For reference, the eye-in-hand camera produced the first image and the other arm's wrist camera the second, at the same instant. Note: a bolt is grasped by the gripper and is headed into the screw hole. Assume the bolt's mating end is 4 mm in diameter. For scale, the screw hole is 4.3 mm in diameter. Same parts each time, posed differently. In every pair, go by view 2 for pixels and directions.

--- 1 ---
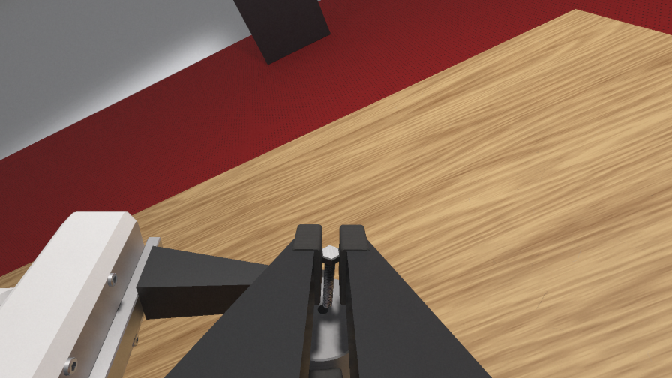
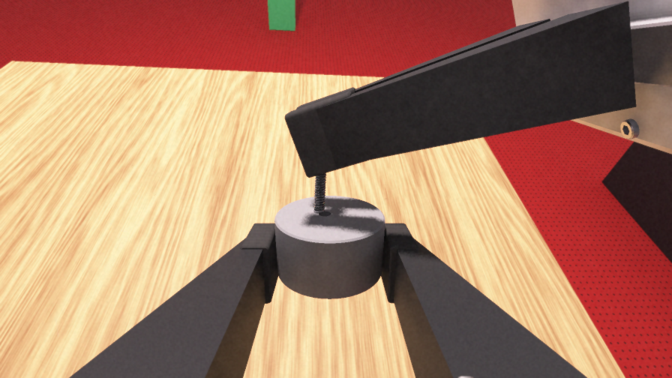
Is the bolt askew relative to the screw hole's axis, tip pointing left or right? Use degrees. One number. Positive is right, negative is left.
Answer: -2.9
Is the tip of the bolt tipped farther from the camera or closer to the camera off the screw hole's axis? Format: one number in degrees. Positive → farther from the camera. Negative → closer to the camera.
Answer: -1.2
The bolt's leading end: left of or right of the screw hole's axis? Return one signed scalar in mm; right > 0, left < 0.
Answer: -2.0
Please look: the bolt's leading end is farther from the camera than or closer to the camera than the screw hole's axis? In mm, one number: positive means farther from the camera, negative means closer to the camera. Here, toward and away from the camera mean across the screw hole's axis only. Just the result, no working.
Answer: 2.0
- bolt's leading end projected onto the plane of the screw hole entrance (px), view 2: (319, 211)

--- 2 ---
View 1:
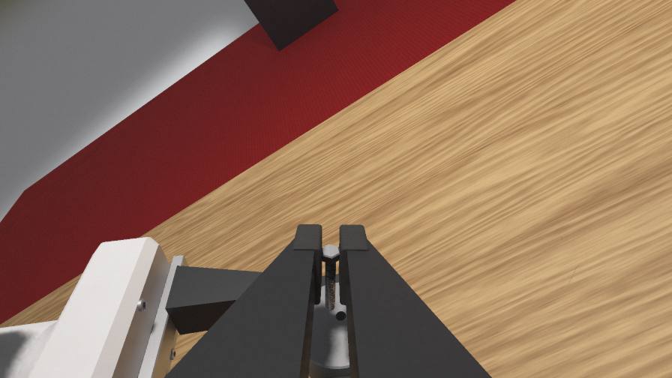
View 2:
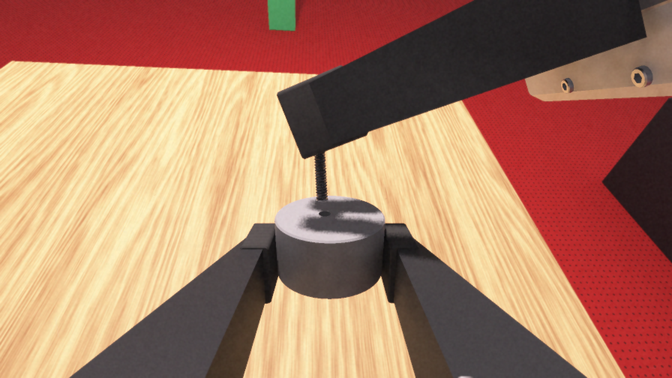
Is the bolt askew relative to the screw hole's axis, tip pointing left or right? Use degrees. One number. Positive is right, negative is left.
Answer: 2.8
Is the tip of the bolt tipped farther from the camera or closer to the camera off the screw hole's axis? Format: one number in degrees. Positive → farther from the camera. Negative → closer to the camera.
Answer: -7.8
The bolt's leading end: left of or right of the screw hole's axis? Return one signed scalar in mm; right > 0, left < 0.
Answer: -0.8
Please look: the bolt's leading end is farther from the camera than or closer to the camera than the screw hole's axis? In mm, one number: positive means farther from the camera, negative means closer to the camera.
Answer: -3.5
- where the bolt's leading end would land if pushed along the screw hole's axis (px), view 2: (322, 218)

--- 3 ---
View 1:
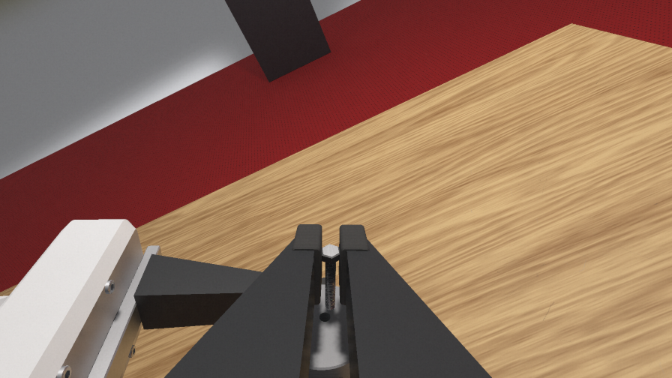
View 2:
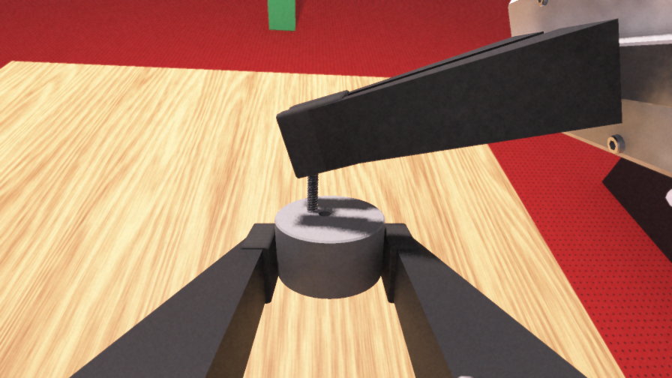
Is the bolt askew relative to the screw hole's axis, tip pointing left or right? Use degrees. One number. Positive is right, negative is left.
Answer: -1.9
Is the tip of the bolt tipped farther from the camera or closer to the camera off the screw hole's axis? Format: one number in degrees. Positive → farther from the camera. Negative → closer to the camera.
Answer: 0.4
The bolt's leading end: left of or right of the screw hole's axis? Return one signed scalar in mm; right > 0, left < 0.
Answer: -4.3
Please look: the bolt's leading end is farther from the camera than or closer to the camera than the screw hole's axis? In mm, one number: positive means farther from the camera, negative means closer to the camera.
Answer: 2.7
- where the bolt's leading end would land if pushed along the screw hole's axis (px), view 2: (312, 210)

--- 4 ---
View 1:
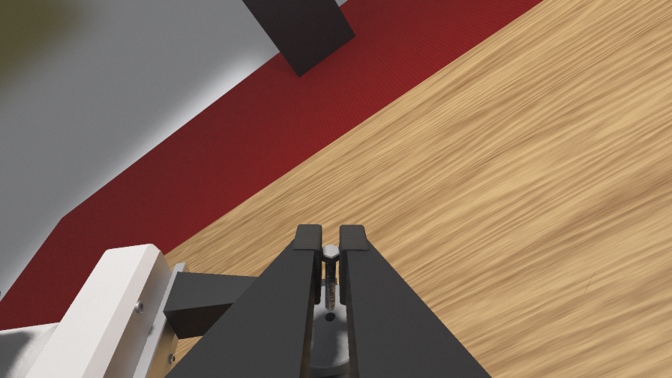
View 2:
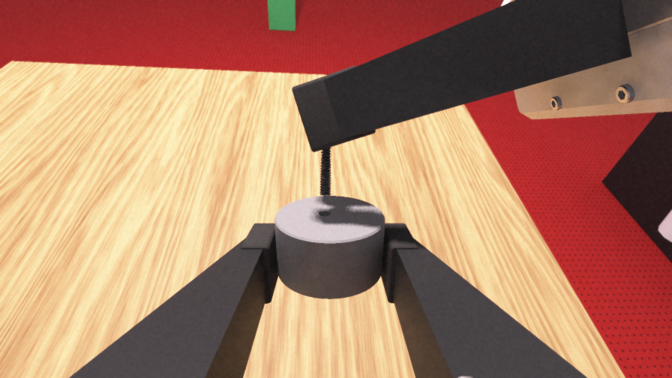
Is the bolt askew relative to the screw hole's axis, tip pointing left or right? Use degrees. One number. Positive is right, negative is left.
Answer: -1.1
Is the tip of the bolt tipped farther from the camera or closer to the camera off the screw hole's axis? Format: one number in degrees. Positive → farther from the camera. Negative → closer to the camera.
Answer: -10.4
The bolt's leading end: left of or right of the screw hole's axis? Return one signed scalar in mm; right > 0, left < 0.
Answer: 0.2
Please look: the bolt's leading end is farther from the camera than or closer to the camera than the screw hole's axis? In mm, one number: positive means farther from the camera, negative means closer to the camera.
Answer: 1.2
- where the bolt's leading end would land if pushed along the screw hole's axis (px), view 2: (325, 212)

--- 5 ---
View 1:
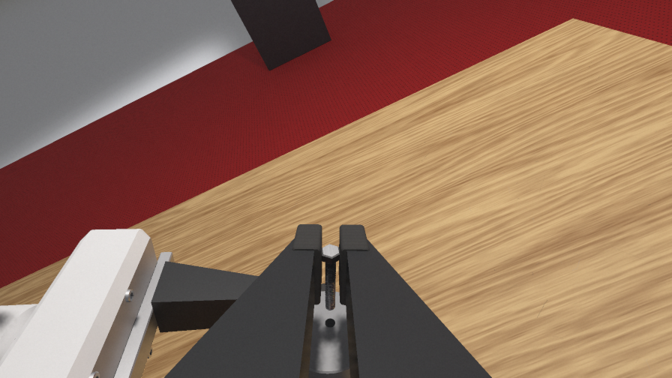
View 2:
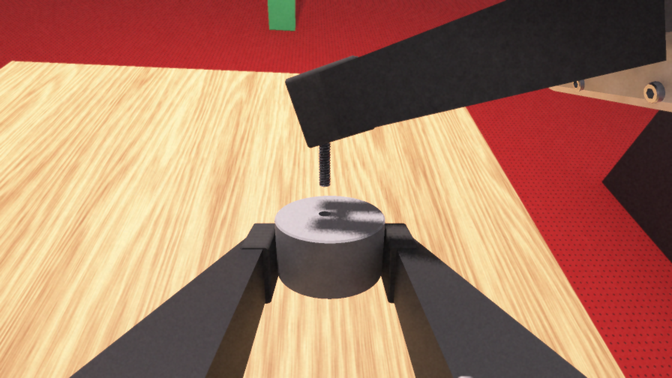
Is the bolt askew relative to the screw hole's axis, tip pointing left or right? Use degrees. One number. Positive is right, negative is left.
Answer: -0.1
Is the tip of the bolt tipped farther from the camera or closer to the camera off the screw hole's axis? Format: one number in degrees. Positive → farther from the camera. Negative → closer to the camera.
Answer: 0.2
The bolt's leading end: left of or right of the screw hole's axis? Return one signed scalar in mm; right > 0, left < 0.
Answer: 0.0
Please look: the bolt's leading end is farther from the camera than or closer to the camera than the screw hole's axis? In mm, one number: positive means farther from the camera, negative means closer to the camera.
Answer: 0.0
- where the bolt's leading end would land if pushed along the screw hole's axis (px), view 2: (324, 213)
